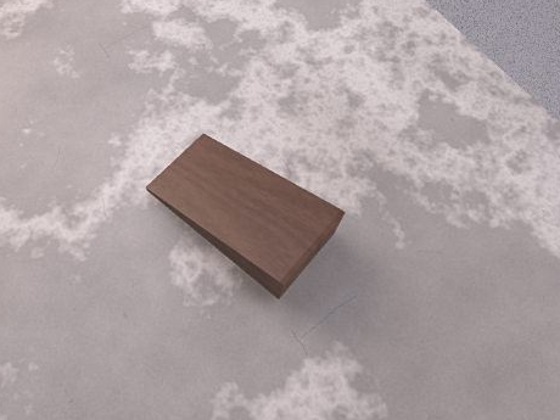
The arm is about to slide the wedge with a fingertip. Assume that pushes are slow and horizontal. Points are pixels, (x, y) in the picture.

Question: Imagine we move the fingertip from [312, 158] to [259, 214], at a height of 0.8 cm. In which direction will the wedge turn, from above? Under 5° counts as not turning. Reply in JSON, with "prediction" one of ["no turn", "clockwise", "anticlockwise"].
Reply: {"prediction": "no turn"}
